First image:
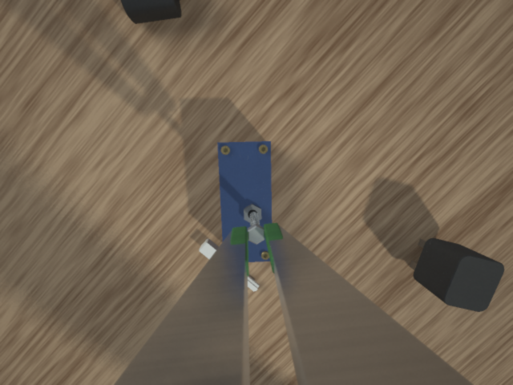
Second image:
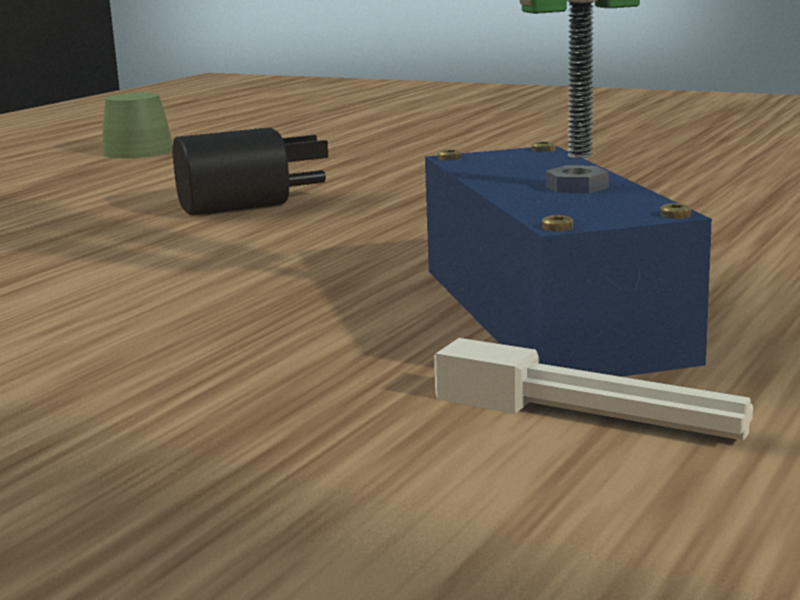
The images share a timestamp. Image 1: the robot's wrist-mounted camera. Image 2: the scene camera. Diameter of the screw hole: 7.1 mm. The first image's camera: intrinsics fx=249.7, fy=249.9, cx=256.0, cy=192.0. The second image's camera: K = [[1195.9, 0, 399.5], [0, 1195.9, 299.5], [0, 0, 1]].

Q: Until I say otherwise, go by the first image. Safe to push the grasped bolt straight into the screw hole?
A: No. Move the grasped bolt 0.7 mm left. Then push it straight in.
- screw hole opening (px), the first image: (252,214)
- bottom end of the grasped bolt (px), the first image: (253,215)
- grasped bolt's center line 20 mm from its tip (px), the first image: (254,224)
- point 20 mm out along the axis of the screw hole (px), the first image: (253,222)
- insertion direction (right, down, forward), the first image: [-0.04, -0.18, 0.98]
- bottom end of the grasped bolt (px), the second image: (580,156)
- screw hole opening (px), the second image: (577,171)
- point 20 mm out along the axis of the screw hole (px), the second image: (577,85)
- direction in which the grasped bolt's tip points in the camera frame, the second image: [0.04, 0.95, 0.31]
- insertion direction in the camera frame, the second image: [0.04, 0.95, 0.31]
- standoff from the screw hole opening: 3.5 mm
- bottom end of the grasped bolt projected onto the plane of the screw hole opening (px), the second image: (580,170)
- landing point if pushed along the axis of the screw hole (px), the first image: (253,214)

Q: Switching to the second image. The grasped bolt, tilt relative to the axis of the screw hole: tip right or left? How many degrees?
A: 0°
